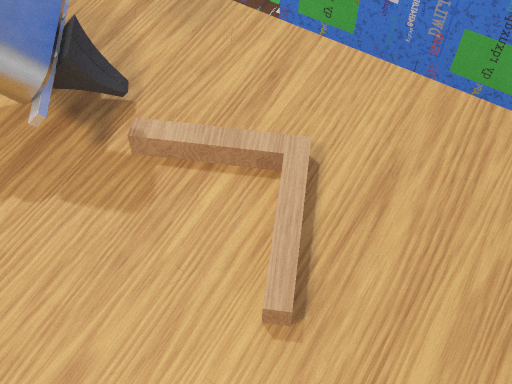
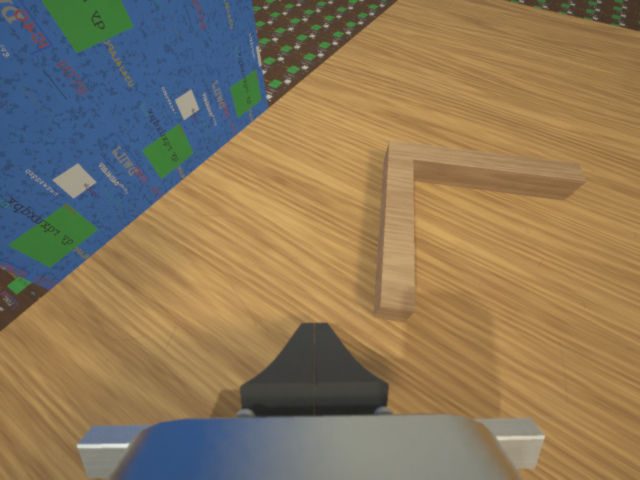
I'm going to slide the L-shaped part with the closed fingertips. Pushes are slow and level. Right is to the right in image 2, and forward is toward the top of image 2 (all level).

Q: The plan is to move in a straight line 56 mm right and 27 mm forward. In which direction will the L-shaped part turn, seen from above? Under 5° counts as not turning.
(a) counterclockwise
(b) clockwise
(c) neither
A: a
